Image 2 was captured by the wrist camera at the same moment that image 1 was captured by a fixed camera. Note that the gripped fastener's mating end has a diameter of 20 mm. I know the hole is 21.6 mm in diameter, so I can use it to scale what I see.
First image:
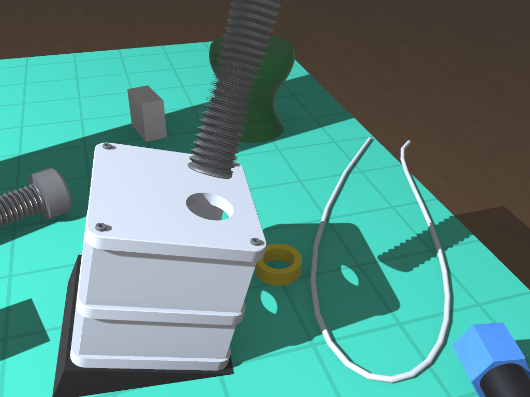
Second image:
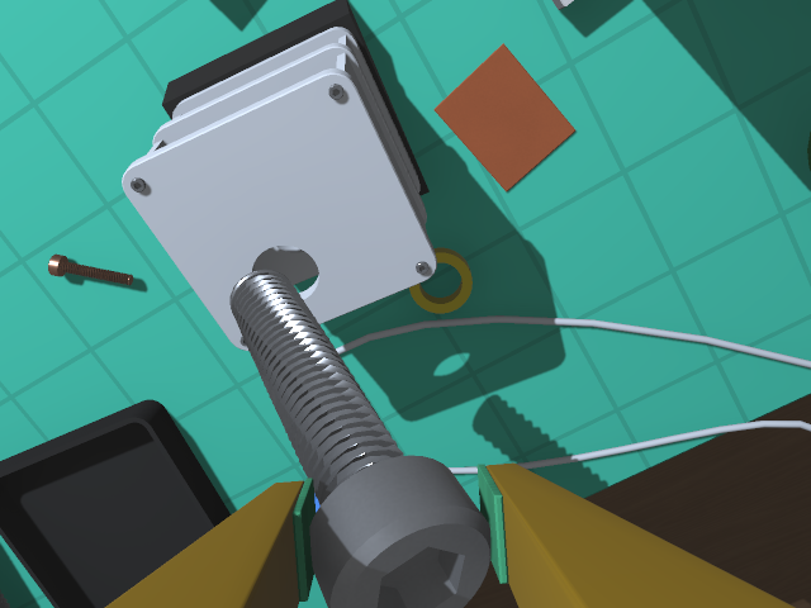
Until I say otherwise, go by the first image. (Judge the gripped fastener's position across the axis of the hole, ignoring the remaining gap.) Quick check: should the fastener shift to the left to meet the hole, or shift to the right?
It should shift to the right.

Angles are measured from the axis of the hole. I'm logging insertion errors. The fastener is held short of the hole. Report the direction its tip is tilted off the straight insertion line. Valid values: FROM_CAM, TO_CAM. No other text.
TO_CAM

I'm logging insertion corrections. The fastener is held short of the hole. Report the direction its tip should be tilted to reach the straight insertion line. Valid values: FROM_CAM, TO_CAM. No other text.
FROM_CAM

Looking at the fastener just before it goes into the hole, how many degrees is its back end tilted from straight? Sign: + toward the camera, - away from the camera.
-20°

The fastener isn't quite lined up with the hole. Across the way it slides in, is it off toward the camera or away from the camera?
toward

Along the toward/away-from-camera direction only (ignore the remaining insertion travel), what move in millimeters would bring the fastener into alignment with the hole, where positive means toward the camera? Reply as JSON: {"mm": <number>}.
{"mm": -5}

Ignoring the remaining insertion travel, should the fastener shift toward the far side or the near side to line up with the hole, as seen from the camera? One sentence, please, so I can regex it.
It should shift toward the far side.
